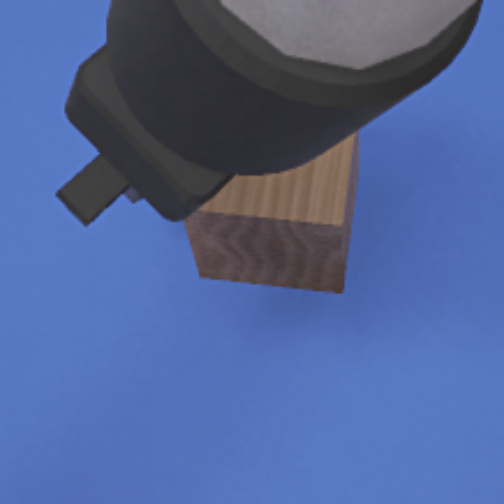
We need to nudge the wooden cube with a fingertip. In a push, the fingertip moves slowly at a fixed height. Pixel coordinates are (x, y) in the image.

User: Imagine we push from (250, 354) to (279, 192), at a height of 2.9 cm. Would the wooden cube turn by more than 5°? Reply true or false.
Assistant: false
